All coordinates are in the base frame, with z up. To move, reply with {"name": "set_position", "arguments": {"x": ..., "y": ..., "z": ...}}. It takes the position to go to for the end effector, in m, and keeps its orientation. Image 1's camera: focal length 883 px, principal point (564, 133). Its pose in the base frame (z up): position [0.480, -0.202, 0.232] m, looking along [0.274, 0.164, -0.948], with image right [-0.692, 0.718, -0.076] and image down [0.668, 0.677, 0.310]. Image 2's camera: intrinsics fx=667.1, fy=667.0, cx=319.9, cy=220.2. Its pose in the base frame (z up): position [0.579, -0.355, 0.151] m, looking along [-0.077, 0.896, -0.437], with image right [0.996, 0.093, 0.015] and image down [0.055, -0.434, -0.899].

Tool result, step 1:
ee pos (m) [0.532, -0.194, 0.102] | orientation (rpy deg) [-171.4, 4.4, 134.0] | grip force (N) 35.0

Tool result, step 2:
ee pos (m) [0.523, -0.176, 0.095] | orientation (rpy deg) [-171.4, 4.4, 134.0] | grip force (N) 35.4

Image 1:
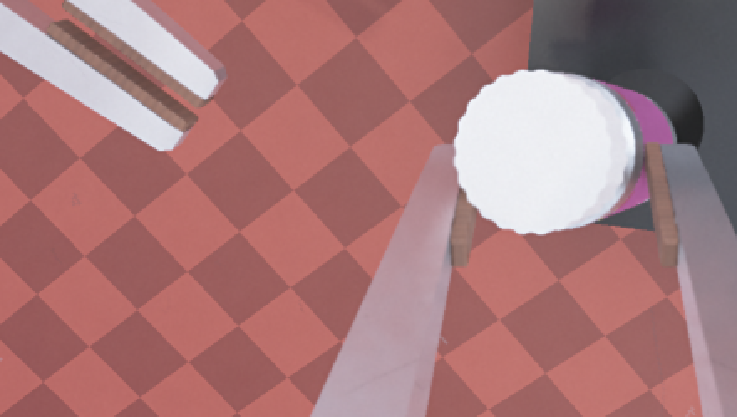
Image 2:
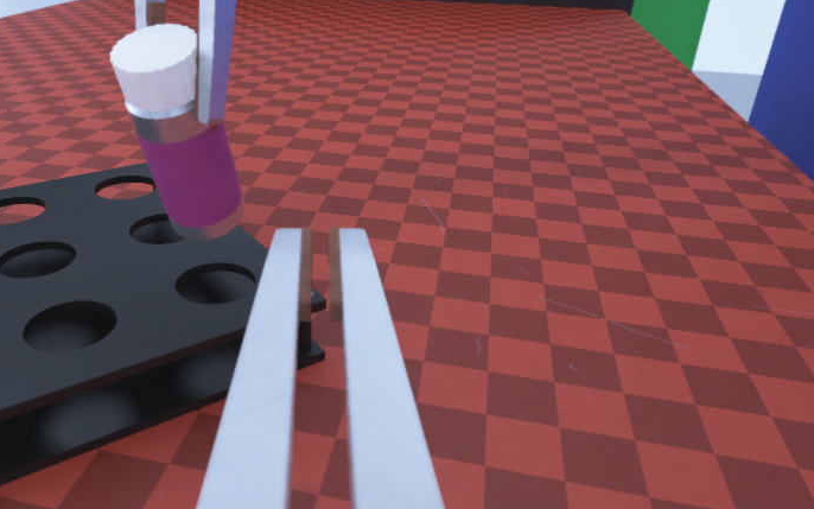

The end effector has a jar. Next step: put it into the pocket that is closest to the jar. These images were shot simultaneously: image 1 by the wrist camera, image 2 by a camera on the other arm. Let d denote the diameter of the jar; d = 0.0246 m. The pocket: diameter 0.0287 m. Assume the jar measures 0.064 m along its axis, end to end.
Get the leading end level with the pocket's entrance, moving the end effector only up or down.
{"name": "set_position", "arguments": {"x": 0.523, "y": -0.176, "z": 0.066}}

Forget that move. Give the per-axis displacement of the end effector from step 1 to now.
[-0.009, 0.018, -0.007]

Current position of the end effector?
[0.523, -0.176, 0.095]
